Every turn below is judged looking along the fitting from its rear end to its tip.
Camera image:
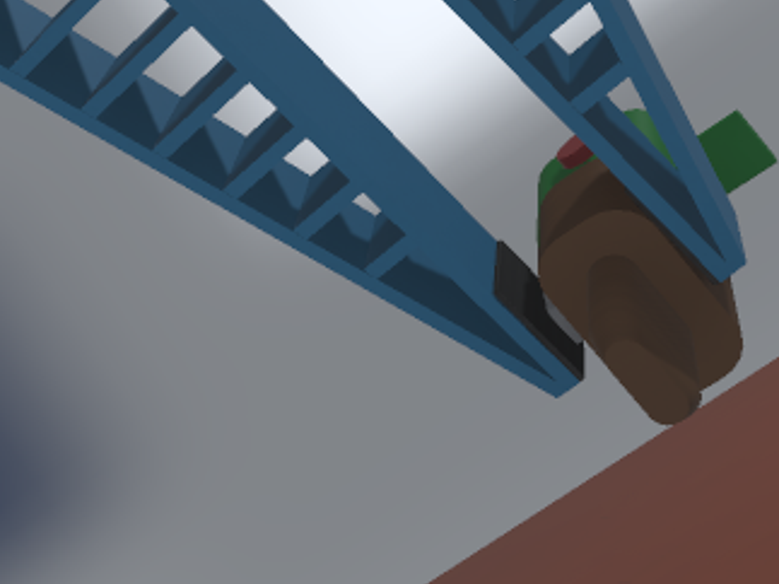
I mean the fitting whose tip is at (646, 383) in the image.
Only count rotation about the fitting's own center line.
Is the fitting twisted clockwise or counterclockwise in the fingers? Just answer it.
Counterclockwise

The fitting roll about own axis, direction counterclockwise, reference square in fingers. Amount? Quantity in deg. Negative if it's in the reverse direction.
+4

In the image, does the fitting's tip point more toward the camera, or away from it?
Toward
